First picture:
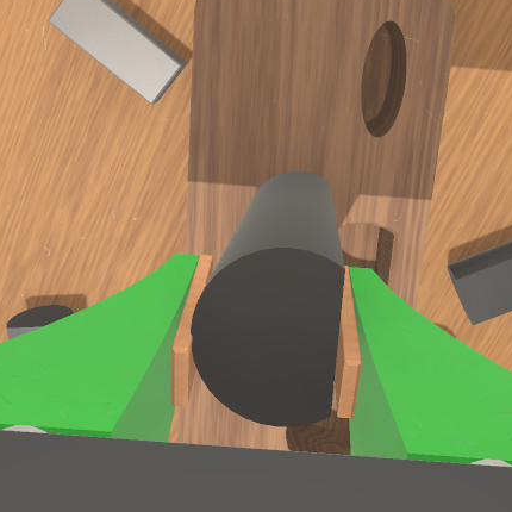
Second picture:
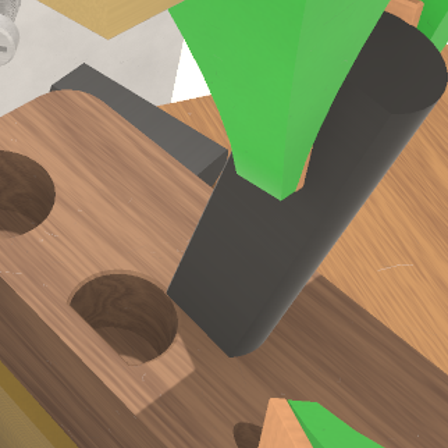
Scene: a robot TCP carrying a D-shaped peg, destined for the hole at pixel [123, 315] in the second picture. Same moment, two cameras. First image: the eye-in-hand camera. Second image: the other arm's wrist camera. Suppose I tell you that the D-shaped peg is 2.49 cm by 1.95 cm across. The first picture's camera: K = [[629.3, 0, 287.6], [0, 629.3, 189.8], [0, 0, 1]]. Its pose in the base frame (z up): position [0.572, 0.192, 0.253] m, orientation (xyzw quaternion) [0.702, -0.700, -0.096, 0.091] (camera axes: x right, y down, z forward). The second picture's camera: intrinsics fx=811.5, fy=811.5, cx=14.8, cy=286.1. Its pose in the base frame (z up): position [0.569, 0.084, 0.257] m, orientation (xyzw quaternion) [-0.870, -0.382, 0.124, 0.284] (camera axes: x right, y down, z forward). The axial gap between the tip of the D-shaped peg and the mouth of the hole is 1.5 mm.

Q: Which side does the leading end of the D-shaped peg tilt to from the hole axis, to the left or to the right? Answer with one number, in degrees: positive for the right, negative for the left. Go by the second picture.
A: -6.0

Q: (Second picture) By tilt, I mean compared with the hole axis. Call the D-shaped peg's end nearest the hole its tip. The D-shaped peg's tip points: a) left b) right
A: a

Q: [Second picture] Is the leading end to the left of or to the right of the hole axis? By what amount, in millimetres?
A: right, 20.3 mm

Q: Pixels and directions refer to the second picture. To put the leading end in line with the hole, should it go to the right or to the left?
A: left

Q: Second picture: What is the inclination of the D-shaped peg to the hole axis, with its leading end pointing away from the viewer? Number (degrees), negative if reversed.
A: 1.3

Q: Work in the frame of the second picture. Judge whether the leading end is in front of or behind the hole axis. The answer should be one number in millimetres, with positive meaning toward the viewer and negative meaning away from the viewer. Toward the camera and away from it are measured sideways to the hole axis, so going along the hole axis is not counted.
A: -7.8

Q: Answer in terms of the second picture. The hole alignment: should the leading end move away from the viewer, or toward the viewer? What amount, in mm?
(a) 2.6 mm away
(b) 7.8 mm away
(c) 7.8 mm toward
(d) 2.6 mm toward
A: c
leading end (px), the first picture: (297, 220)
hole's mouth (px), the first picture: (361, 271)
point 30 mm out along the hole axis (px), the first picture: (376, 326)
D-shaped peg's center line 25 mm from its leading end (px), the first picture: (294, 245)
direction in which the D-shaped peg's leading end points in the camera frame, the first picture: [0.04, -0.16, 0.99]
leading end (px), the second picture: (218, 309)
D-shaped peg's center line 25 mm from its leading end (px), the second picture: (255, 245)
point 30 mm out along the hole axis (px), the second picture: (139, 231)
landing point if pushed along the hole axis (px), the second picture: (216, 312)
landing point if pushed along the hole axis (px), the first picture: (297, 218)

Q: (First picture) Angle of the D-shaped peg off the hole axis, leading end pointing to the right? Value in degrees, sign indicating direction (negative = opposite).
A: 0.7
